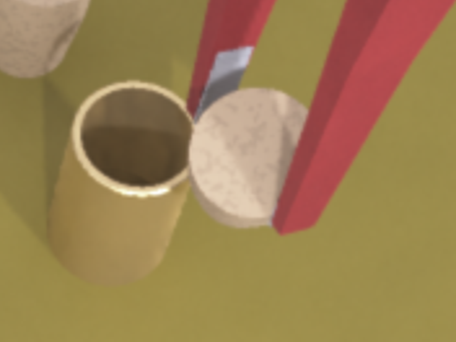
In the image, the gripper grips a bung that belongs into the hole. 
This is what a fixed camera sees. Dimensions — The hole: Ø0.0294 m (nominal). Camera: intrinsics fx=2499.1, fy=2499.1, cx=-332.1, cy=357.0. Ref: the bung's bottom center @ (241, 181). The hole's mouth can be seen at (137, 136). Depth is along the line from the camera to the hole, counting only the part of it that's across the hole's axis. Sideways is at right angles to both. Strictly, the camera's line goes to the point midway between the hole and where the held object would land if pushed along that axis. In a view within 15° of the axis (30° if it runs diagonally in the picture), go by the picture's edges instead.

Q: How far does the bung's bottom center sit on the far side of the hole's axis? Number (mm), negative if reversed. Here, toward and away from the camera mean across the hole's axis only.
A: -5.9

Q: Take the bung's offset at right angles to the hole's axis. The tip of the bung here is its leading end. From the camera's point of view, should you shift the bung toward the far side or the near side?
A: The far side

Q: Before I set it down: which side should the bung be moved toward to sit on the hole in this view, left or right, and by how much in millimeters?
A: Left, 28.2 millimeters

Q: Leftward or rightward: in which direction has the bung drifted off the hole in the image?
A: Rightward

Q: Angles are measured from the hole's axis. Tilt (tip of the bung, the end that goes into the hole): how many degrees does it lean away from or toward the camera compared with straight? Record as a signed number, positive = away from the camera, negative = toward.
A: 21°

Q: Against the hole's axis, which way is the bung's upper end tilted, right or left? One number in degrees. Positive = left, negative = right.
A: 0
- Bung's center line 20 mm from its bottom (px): (248, 168)
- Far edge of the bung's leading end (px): (257, 137)
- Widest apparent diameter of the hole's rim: 116 px
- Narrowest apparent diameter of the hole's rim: 98 px
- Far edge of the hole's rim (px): (155, 90)
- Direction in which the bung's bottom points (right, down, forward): [0.15, 0.08, 0.99]
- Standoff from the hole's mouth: 5.6 mm
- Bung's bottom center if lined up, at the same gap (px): (141, 125)
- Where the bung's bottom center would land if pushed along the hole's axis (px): (237, 191)
